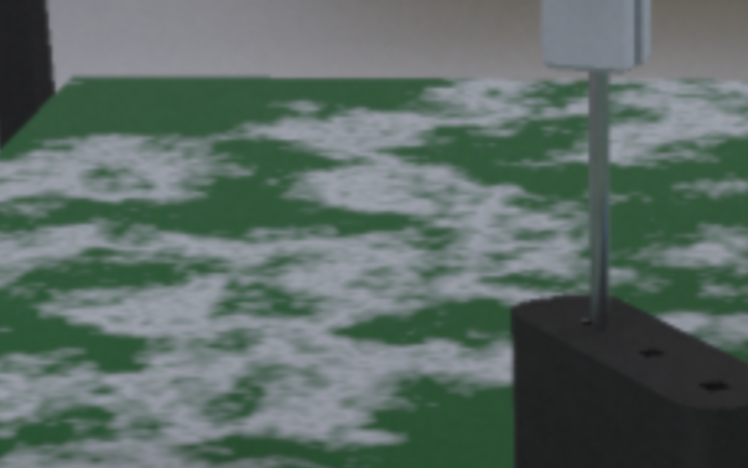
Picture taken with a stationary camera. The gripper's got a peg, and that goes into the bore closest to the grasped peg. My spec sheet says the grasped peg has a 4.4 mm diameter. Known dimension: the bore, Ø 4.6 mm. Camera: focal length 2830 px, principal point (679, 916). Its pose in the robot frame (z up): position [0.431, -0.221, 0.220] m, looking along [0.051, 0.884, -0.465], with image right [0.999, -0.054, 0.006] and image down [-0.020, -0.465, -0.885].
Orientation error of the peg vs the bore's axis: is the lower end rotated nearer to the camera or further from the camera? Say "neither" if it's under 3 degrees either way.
neither

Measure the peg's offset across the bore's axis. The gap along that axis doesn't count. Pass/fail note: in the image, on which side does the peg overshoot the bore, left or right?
Right

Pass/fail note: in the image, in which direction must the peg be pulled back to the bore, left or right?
Left

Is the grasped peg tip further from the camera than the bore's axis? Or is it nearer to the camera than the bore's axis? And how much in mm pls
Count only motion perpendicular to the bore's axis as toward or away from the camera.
Hard to tell from this view: probably between 12 mm nearer and 1 mm nearer. A closer look or another angle would help.

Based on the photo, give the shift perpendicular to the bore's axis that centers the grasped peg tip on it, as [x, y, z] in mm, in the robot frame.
[-1.5, 7.4, 0.0]

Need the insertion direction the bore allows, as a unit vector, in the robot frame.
[0.00, 0.00, -1.00]

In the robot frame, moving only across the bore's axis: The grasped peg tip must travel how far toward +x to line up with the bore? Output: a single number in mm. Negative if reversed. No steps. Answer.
-1

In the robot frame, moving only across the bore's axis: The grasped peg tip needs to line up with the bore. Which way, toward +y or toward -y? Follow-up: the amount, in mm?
Can't tell exactly from this view: probably between 1 mm +y and 12 mm +y. I'd look again from closer, or from another side.

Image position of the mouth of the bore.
(592, 321)

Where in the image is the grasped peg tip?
(599, 330)

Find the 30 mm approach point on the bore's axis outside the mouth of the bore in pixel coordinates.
(591, 184)

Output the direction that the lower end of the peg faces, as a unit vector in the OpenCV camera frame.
[-0.01, 0.89, 0.45]

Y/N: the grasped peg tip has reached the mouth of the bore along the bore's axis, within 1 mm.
Yes

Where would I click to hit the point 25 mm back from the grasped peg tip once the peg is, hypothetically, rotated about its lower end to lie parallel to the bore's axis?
(599, 215)

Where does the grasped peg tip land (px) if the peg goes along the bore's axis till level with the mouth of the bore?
(599, 331)
